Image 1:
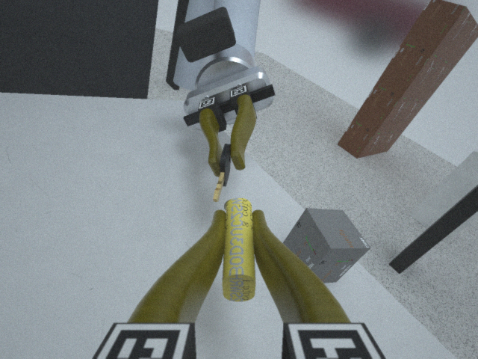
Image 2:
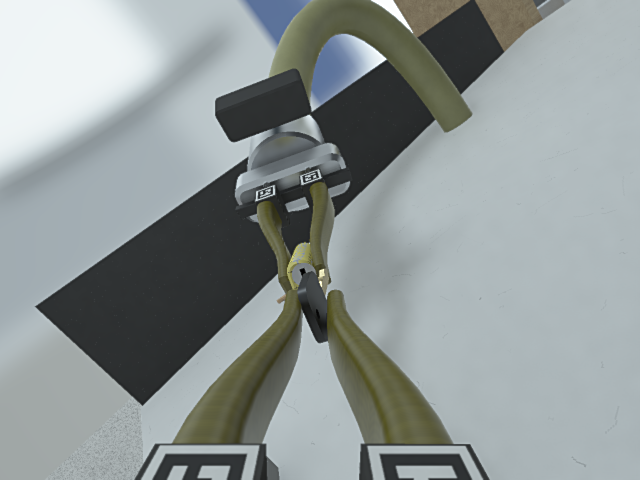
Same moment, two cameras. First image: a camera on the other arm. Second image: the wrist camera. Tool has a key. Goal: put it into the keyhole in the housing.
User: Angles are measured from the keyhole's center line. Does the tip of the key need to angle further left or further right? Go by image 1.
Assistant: Further right
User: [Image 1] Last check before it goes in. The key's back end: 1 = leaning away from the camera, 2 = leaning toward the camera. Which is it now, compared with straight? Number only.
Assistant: 1
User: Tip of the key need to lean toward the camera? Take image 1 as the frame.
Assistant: No
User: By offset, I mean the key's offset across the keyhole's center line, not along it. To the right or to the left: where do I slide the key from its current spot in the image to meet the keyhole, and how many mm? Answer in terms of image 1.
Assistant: To the right, 11.5 mm
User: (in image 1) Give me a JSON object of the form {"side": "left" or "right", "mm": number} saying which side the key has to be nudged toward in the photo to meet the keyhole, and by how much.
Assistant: {"side": "right", "mm": 11.5}
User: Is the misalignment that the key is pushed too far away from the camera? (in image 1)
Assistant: Yes
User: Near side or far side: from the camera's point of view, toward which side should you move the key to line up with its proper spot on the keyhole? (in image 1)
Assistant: Near side
